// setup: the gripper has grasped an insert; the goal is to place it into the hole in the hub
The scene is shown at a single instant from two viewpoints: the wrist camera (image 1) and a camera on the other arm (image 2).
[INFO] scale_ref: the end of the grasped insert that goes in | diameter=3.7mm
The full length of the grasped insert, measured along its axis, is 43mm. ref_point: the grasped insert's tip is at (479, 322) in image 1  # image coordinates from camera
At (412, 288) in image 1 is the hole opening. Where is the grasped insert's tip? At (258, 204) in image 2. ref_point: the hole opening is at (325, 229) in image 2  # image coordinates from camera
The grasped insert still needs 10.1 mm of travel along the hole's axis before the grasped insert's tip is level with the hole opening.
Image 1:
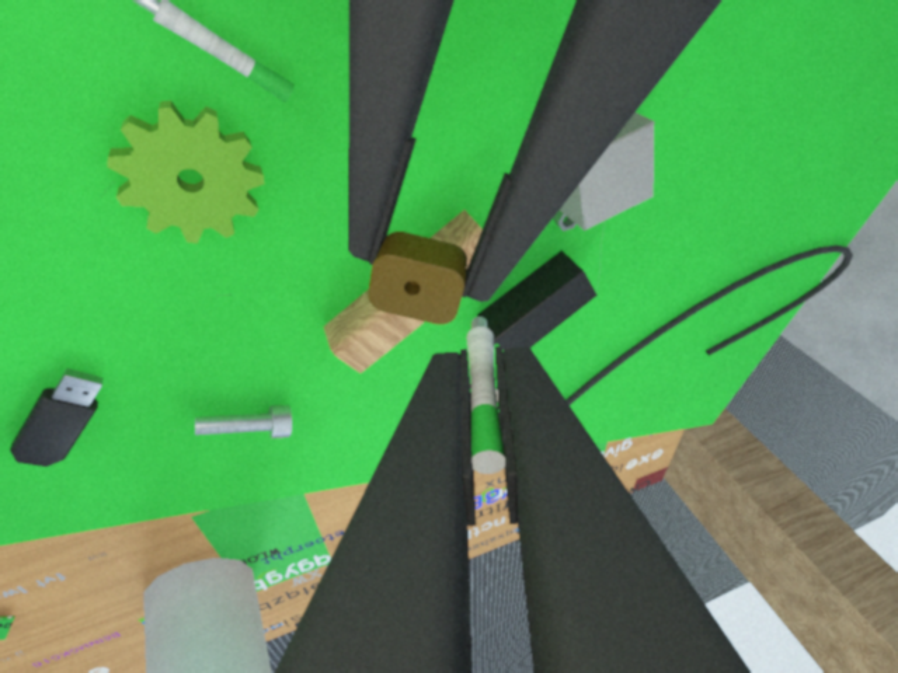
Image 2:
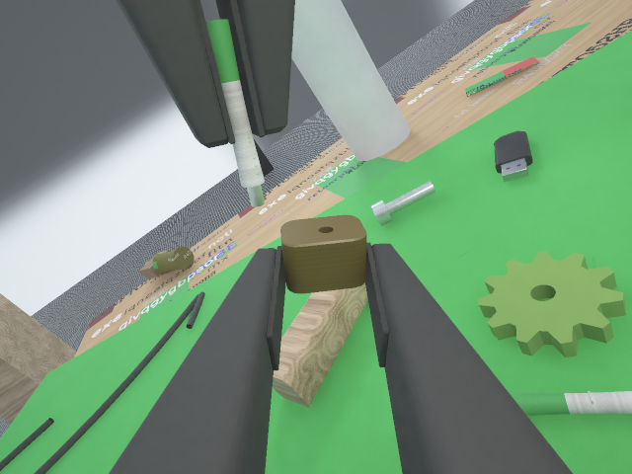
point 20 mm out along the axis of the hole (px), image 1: (399, 330)
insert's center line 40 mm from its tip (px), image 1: (487, 450)
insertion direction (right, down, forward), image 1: [0.09, -0.56, 0.83]
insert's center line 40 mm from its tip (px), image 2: (218, 36)
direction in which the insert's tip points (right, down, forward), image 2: [0.15, 0.89, 0.44]
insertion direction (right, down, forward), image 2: [0.06, 0.88, 0.46]
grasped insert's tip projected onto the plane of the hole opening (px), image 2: (263, 237)
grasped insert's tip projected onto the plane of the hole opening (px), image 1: (480, 302)

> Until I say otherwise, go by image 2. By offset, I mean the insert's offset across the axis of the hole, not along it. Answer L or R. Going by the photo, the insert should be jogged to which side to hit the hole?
R

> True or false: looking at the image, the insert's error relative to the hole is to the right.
False

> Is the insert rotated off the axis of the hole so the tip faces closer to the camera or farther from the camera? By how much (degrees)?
closer, 1.7 degrees

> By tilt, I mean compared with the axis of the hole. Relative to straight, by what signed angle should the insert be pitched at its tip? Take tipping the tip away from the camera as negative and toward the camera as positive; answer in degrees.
-1.7°

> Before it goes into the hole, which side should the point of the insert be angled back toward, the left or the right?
It should be angled back toward the left.

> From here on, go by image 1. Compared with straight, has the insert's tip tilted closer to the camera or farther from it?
Closer to the camera.

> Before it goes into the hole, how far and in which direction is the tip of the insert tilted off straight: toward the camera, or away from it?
2.0° toward the camera
